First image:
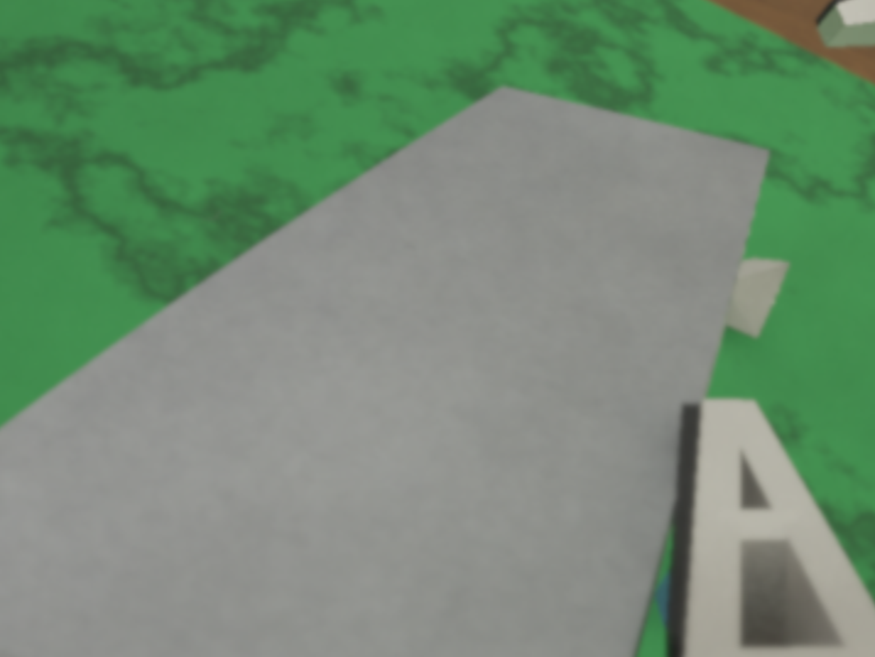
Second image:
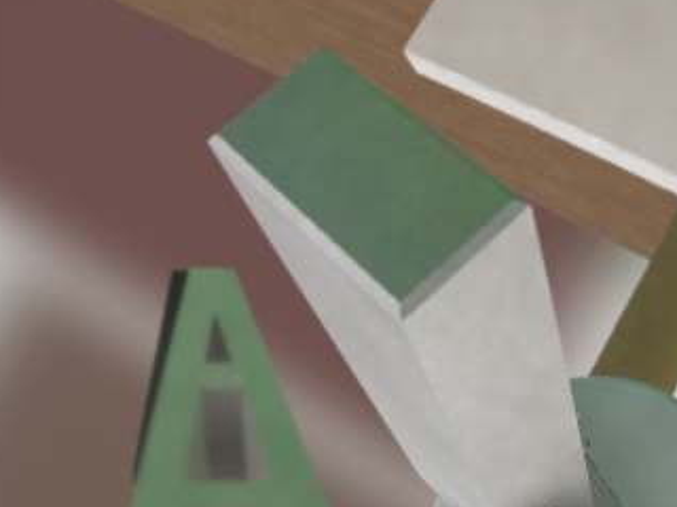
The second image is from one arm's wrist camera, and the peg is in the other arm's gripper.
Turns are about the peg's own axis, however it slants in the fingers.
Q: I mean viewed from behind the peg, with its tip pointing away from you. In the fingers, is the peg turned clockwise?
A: yes

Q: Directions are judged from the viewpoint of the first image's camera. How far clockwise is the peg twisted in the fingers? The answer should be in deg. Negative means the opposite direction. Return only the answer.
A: 14
